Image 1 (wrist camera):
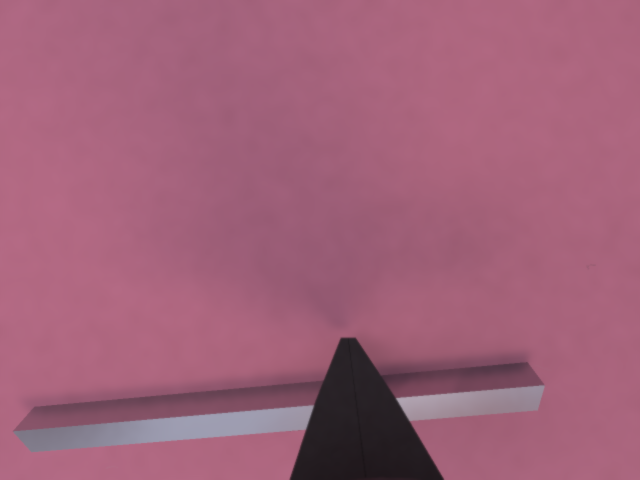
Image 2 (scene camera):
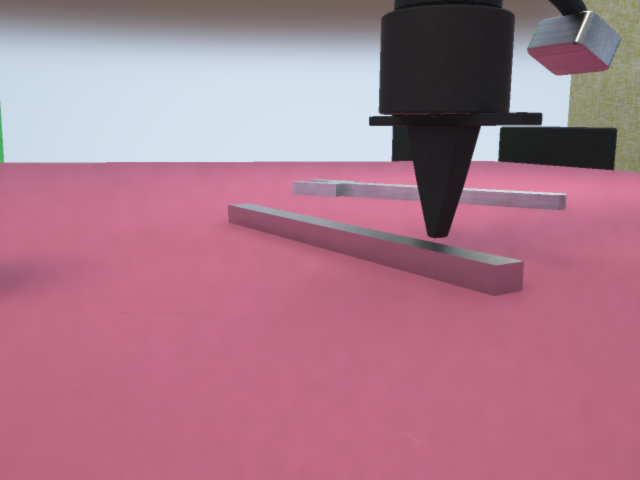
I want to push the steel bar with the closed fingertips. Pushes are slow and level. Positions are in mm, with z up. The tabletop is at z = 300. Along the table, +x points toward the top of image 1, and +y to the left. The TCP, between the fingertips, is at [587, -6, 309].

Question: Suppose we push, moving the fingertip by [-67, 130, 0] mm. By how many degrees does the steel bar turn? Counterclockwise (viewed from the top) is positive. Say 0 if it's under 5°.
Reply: 8
